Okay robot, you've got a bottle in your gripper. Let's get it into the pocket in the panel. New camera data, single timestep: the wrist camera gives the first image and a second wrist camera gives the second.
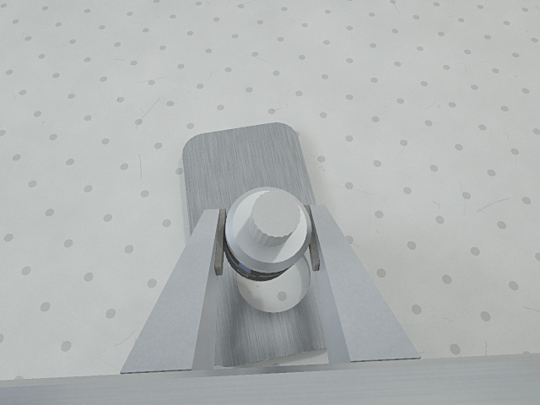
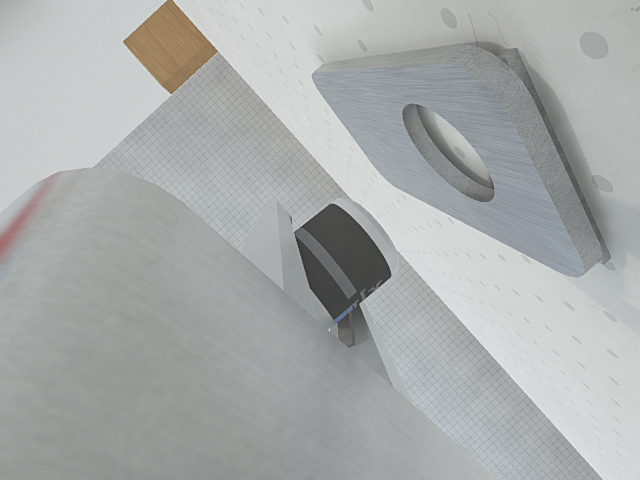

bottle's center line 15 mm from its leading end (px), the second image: (330,264)
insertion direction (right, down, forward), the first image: [0.00, 0.43, 0.90]
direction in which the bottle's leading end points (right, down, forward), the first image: [-0.14, 0.33, 0.93]
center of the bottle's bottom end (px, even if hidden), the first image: (258,247)
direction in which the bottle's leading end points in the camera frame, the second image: [0.77, -0.62, 0.14]
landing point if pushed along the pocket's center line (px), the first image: (261,266)

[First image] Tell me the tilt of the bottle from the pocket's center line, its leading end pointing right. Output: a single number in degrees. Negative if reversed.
-8

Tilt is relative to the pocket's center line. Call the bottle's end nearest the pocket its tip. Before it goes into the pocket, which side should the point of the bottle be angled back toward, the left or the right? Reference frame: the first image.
It should be angled back toward the right.

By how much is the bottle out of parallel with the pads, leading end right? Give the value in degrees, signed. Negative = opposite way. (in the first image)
-8
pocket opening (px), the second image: (445,154)
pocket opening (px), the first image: (273,273)
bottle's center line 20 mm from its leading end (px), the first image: (265,234)
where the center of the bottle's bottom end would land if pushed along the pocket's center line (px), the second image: (445,165)
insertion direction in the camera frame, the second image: [0.75, -0.67, -0.03]
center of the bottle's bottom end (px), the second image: (371,231)
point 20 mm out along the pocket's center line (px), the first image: (273,261)

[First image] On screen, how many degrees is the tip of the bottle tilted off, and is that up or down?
6°, up

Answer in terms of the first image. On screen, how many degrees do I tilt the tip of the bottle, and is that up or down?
6°, down

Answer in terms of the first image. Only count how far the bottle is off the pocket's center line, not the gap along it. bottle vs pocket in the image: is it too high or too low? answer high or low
high

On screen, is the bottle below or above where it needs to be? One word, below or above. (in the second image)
below

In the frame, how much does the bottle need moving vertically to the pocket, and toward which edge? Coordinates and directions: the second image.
2.1 mm, toward the top edge
